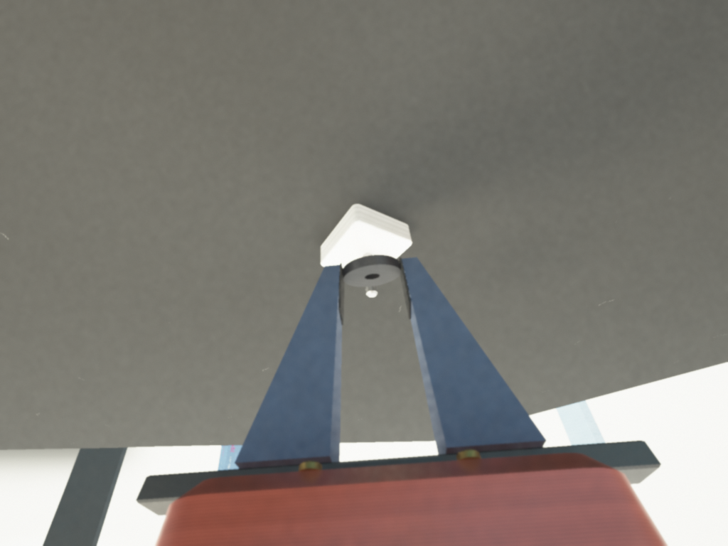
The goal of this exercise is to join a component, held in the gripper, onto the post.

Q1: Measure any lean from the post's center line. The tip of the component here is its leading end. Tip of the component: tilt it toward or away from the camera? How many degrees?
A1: Away, 13°

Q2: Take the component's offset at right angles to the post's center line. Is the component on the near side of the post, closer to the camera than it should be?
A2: Yes

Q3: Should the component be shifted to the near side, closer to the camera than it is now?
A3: No

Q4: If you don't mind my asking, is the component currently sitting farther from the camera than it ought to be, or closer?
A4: closer
